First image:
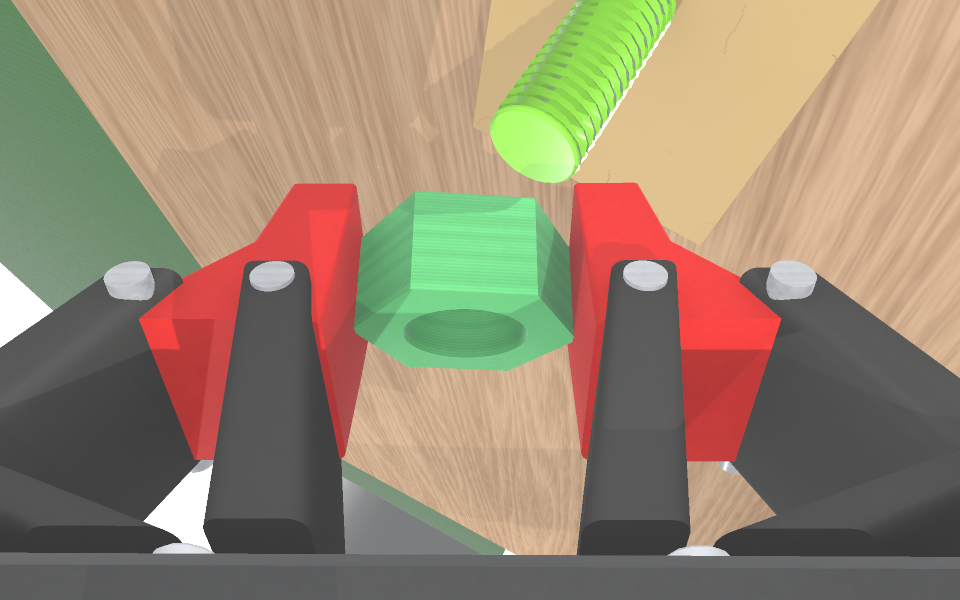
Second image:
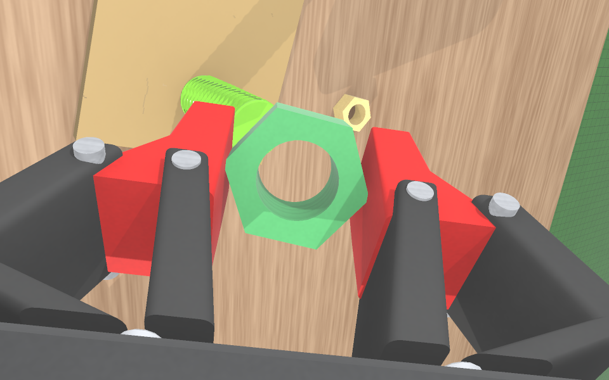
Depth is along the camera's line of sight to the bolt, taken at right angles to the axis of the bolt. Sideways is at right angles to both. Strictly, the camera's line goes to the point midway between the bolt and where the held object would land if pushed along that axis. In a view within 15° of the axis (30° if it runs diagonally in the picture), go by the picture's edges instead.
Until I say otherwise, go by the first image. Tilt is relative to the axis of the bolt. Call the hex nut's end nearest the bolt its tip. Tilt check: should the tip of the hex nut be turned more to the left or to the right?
right
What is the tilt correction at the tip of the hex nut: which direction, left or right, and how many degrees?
Right, 29°
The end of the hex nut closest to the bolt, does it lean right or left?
It leans left.
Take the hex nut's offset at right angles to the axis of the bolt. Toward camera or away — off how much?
3.1 mm toward the camera.
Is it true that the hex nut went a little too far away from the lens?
No
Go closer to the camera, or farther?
Farther.
